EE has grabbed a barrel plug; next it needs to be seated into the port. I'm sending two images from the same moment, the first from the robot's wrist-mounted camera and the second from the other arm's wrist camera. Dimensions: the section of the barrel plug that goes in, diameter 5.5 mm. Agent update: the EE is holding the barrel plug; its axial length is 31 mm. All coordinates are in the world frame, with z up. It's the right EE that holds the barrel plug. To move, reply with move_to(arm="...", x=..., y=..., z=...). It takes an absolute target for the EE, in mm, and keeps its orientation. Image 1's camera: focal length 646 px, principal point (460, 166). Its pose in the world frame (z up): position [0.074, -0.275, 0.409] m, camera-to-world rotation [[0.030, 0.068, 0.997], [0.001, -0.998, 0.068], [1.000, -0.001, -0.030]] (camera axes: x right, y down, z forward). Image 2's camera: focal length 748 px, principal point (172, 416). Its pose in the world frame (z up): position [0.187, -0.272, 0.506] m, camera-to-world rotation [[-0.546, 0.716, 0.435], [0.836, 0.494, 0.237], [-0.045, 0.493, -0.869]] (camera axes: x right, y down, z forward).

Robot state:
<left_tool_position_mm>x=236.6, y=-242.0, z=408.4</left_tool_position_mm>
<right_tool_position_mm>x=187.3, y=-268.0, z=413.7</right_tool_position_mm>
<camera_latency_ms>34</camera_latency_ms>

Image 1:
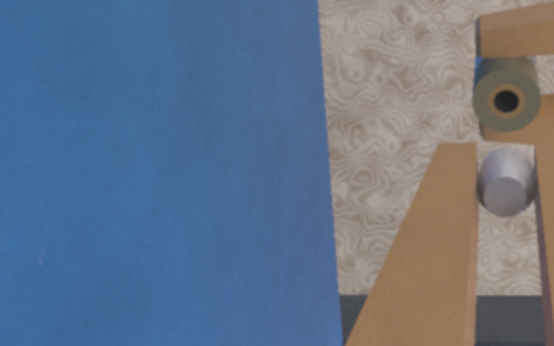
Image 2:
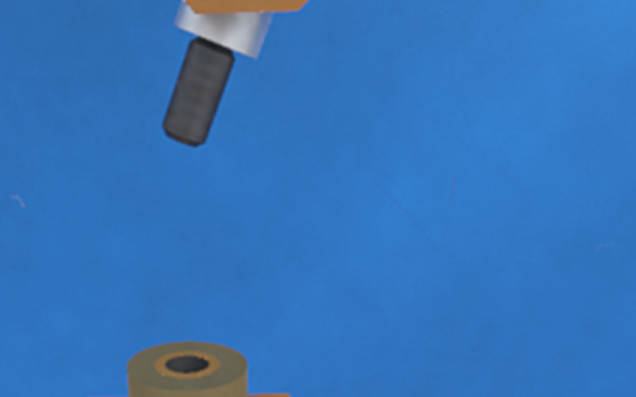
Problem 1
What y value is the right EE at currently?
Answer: -268.0
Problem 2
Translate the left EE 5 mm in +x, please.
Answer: move_to(arm="left", x=241.6, y=-242.0, z=408.4)
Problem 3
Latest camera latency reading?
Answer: 34 ms
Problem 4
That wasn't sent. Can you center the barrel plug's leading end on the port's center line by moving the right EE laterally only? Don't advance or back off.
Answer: move_to(arm="right", x=187.2, y=-267.9, z=413.8)
